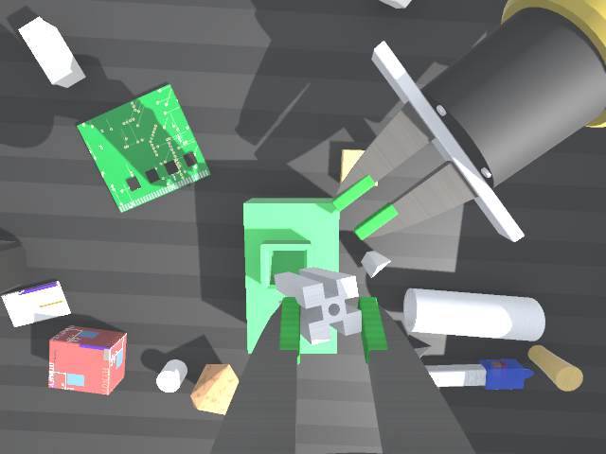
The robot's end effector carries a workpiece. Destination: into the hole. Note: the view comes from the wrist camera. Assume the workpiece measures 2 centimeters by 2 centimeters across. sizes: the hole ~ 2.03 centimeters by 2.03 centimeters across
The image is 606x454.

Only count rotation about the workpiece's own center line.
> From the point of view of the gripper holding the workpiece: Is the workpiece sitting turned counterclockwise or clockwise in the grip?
Counterclockwise
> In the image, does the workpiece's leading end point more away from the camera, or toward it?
Away
